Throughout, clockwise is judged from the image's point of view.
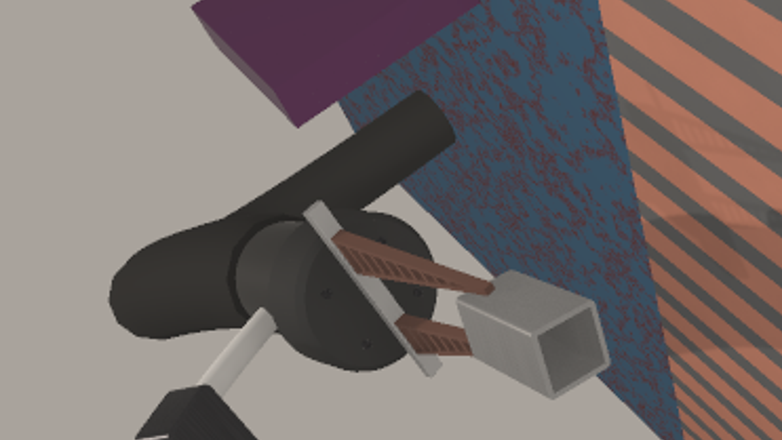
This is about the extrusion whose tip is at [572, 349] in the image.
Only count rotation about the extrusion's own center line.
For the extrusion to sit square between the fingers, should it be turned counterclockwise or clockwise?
counterclockwise

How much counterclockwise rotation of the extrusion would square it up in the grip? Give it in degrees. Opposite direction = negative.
+16
